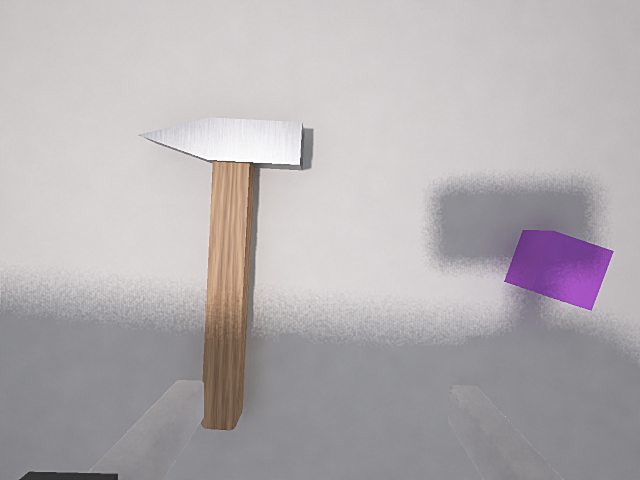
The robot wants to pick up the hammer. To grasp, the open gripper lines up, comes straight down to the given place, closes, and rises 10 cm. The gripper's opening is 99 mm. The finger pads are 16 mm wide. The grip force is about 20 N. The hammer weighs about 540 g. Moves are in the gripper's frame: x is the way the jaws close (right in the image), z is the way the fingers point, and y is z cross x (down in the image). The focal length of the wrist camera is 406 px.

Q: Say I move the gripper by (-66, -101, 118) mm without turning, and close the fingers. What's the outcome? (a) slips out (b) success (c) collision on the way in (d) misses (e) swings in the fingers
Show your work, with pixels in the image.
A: Open fingertips: (161, 181) and (304, 183)
Their height above the table: 10 mm
Way in: clear.
The fingers overlap it by 10 mm from their tips.
Width at the pads: 24 mm
Once gripped, the pads press on it head-on.
Weight: about 540 g
Center of mass: (238, 159), 15 mm horizontally from the middle of where it's gripped
The pads can hold that.
Answer: b

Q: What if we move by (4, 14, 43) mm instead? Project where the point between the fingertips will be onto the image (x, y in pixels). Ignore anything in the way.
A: (332, 392)

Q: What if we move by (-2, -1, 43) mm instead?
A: (322, 364)
